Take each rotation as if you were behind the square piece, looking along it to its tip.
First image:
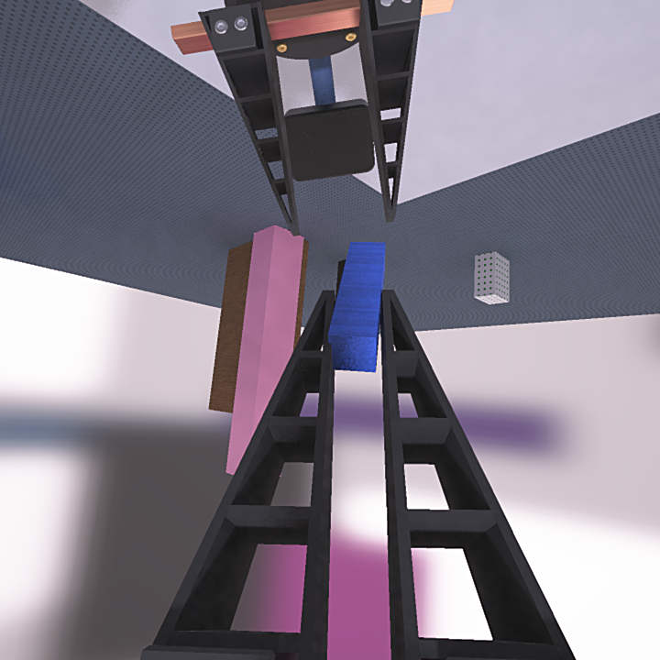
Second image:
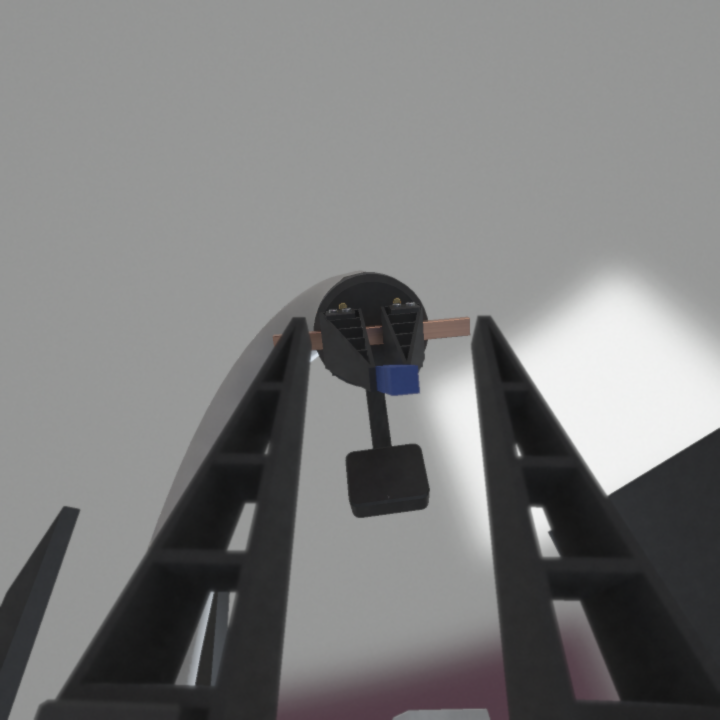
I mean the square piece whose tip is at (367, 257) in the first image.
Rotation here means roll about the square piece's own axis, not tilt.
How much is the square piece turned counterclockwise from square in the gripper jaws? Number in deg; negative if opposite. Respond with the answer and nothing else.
+1
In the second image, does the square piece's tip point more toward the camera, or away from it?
Toward
